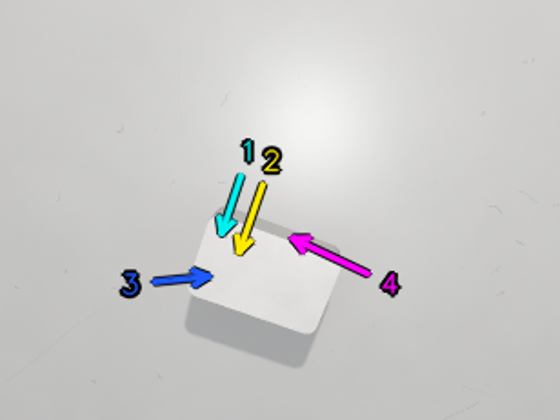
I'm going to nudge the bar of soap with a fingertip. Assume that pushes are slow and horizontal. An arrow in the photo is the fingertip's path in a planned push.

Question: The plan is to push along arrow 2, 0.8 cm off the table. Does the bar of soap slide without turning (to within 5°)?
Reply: No

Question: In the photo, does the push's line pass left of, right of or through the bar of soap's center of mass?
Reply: Left of it

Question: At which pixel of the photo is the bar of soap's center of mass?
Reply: (266, 270)
